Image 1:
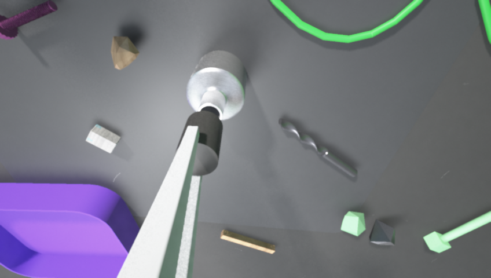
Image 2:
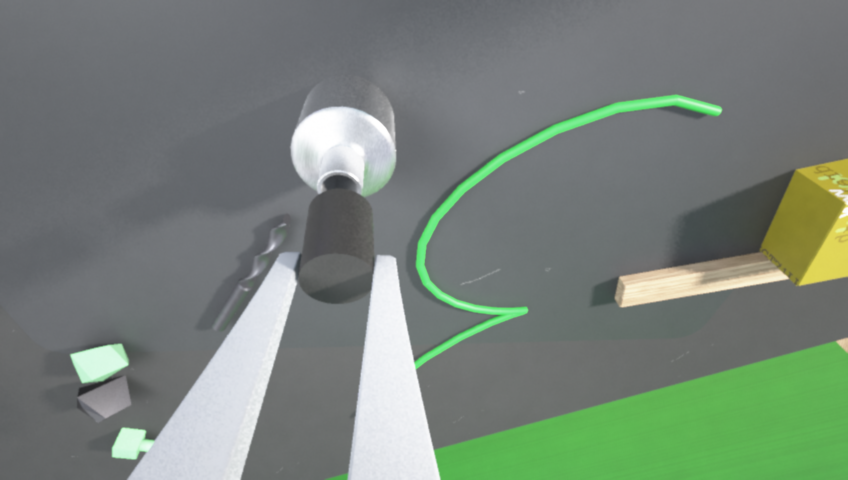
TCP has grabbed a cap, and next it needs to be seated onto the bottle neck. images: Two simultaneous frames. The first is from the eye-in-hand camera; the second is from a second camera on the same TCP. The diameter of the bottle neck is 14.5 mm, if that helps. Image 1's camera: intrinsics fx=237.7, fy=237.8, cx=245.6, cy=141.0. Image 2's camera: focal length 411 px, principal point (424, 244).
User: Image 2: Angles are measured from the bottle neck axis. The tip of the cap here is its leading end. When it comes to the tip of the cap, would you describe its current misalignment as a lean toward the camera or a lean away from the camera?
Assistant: Toward
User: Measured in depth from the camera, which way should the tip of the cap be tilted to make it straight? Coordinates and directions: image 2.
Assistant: Away from the camera
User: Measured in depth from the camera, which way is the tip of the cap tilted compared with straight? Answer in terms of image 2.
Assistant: Toward the camera
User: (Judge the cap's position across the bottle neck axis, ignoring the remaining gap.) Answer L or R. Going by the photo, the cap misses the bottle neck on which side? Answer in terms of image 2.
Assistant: R
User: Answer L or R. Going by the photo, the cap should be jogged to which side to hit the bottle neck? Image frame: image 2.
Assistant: L
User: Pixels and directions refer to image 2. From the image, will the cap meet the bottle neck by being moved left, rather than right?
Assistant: Yes
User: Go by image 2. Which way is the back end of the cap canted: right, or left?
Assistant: It's canted right.
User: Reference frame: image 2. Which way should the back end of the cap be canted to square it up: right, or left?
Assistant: It should be canted left.
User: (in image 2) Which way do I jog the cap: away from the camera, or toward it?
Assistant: away
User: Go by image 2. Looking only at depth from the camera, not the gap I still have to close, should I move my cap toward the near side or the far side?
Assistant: Toward the far side.
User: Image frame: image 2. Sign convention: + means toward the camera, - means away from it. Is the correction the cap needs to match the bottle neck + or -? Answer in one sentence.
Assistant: The correction is -.
